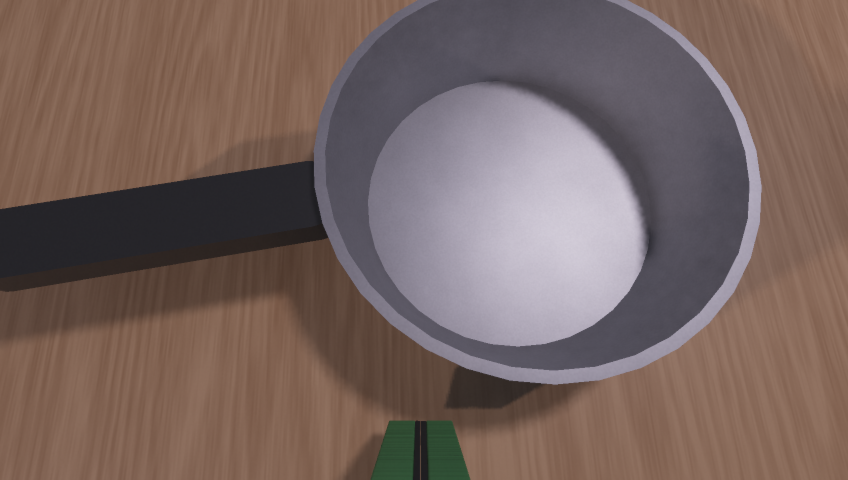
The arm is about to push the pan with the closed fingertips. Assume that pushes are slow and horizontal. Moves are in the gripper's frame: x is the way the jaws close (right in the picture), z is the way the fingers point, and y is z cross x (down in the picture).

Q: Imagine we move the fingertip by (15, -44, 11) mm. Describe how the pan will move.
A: It slides along with almost no turn.

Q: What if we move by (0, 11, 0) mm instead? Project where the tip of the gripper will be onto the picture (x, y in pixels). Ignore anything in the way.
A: (421, 474)

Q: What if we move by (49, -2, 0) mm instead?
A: (572, 431)
